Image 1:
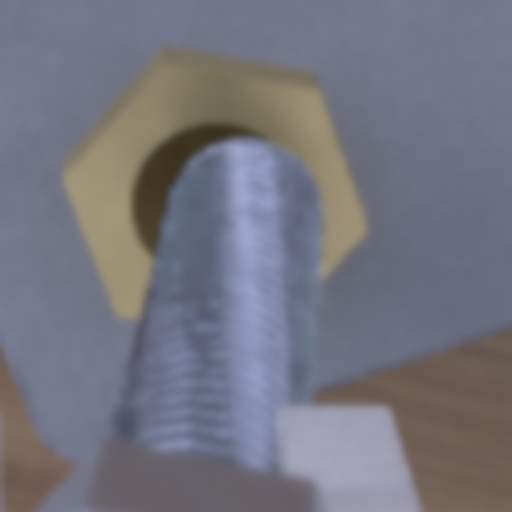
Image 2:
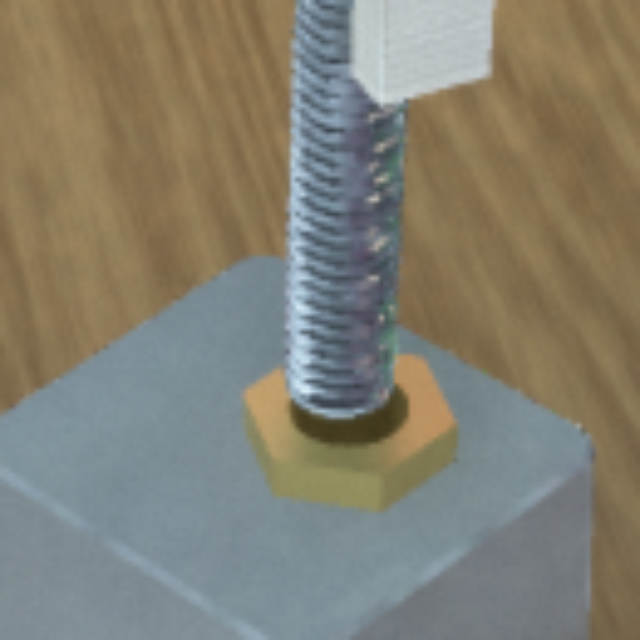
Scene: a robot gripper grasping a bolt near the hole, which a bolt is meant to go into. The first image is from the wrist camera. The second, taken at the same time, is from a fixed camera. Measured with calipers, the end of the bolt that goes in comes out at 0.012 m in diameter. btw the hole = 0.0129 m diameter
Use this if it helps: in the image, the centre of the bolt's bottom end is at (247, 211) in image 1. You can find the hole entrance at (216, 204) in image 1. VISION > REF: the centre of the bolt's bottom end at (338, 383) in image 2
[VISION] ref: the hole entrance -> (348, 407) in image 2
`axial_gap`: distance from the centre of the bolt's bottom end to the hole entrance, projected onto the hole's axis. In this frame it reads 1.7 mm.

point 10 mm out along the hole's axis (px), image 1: (219, 248)
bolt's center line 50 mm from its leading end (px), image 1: (200, 486)
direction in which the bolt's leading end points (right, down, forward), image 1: [0.08, -0.30, 0.95]
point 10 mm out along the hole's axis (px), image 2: (348, 334)
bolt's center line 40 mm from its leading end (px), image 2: (349, 97)
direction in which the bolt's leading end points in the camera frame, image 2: [0.02, 0.75, 0.66]
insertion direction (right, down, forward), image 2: [0.05, 0.81, 0.59]
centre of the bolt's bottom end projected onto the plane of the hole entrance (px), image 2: (338, 395)
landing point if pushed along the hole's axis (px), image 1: (246, 204)
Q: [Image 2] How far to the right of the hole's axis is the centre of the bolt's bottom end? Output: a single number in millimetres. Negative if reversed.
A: -1.1
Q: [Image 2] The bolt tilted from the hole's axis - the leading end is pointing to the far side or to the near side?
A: far side
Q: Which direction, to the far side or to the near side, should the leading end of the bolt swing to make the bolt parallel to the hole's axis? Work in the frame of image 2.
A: near side
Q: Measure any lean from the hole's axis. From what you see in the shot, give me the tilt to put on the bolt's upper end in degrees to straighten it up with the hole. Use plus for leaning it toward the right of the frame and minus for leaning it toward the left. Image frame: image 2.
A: -2.1°
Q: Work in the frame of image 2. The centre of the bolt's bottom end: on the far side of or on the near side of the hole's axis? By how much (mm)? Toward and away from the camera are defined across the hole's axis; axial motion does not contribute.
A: far side, 2.0 mm
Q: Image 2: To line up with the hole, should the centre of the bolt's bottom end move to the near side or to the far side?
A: near side
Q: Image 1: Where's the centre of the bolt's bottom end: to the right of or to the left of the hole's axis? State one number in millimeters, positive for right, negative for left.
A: +2.3
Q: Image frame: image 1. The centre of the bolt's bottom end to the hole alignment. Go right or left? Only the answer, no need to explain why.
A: left
